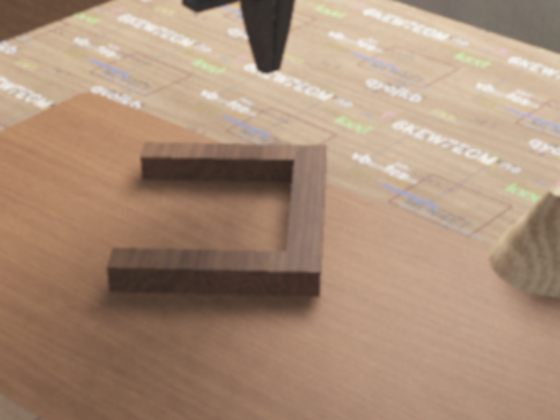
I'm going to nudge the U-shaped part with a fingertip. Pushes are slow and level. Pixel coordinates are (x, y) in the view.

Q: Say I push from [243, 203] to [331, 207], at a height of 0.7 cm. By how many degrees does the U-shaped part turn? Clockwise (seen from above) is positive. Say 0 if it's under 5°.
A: 10
